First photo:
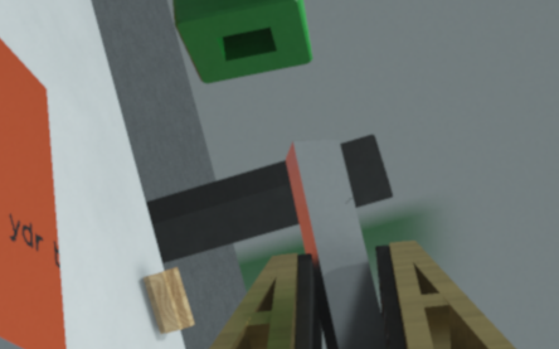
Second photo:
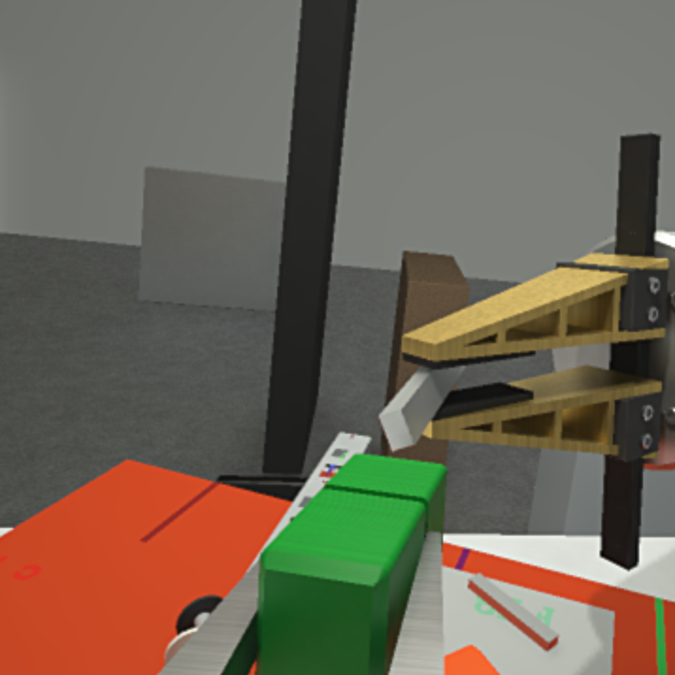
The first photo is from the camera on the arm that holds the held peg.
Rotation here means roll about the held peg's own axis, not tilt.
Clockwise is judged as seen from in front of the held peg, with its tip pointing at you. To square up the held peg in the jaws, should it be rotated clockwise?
yes

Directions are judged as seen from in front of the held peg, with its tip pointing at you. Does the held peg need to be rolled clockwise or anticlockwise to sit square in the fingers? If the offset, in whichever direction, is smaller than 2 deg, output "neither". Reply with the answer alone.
clockwise

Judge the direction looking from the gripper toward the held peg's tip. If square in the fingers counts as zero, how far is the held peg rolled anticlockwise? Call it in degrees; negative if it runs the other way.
-21

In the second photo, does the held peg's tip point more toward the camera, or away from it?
toward
